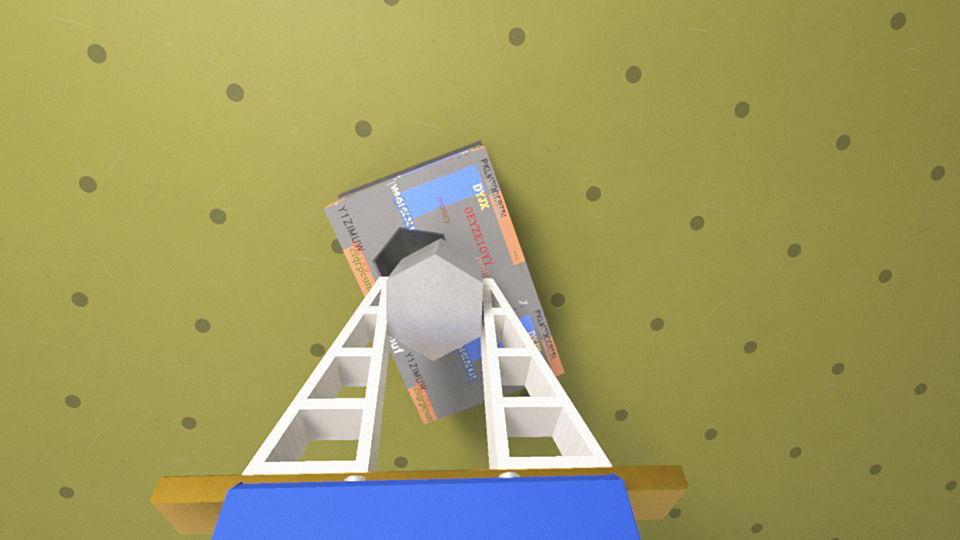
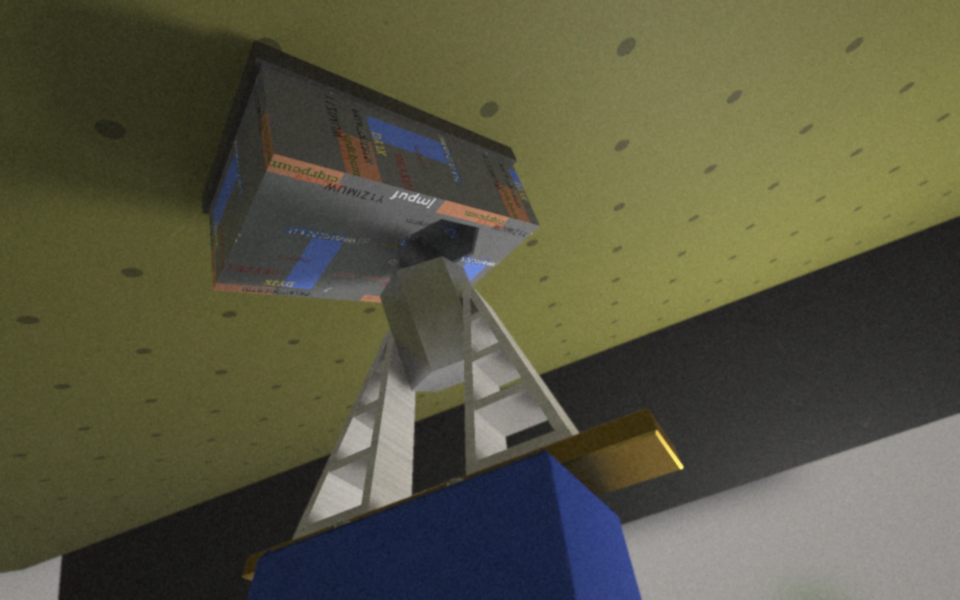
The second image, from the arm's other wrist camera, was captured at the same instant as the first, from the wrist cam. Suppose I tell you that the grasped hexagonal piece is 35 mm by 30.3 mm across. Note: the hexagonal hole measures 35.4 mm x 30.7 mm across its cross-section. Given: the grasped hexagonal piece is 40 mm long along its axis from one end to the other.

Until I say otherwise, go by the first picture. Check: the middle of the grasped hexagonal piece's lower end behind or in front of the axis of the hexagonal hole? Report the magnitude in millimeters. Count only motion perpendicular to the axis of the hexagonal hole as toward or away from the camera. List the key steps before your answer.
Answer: The first picture: leading end at x=440, y=281, hexagonal hole at x=417, y=267
The second picture: leading end at x=422, y=281, hexagonal hole at x=438, y=248
Let g be the gap along the axis, d the offset away from the first picture's camera, and s the offset to the right in the first picture
s ≈ 10.0 mm
In the first picture it looks 3.6 mm out along the axis: 0.27 g + 0.96 d - 0.09 s = 3.6
In the second picture it looks 10.7 mm out along the axis: 0.84 g - 0.51 d + 0.17 s = 10.7
Solving: g = 11.6 mm, d = 1.4 mm
Answer: Behind, 1.4 mm

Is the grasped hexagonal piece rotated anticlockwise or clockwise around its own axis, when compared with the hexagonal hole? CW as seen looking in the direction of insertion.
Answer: Clockwise

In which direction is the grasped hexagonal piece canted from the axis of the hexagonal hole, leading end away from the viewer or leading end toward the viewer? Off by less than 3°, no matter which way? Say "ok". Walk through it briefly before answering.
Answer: Leading end at x=440, y=281
30 mm back along its center line: x=435, y=301
If it were straight, that would be at x=439, y=307
The difference has a component of 6.4 px toward the viewer
At about 2.8 px/mm, that's 6.4 / 2.8 = 2.3 mm
Its rear end leans asin(2.3 / 30) = 4° that way, so its leading end points away from the viewer
Answer: Away

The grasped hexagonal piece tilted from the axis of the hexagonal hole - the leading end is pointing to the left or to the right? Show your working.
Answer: Leading end at x=440, y=281
30 mm back along its center line: x=435, y=301
If it were straight, that would be at x=439, y=307
The difference has a component of 4.3 px to the left
At about 2.98 px/mm, that's 4.3 / 2.98 = 1.4 mm
Its rear end leans asin(1.4 / 30) = 3° that way, so its leading end points to the right
Answer: Right
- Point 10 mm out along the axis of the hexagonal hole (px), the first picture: x=415, y=274
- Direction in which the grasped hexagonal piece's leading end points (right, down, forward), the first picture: [-0.04, -0.19, 0.98]
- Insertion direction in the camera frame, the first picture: [-0.07, -0.27, 0.96]
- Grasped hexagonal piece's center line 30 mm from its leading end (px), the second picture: x=448, y=350
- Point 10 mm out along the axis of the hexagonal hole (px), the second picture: x=444, y=268
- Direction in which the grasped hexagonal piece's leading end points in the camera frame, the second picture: [-0.37, -0.86, 0.36]
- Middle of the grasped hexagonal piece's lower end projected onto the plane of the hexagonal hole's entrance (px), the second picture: x=415, y=257
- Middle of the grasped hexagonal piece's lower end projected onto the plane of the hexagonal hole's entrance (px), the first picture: x=440, y=273
